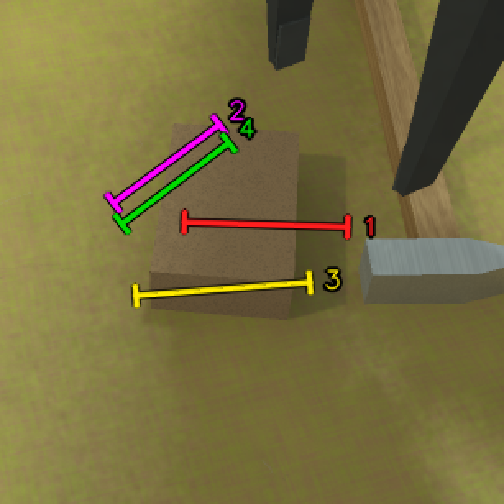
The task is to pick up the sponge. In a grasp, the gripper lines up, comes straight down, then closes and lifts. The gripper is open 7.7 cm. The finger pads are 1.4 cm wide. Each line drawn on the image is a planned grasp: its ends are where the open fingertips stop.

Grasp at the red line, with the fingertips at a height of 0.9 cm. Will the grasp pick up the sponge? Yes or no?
No
